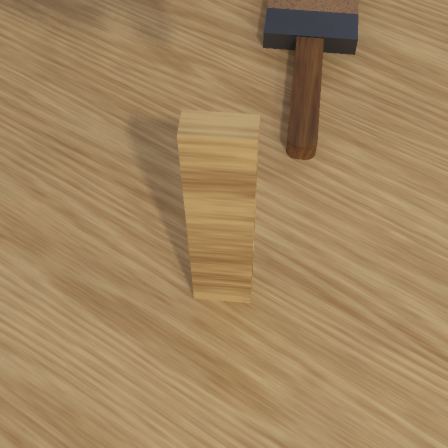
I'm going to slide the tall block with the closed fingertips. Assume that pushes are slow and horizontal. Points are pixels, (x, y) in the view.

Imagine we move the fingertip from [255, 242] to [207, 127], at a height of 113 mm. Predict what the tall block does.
It starts to tip over.
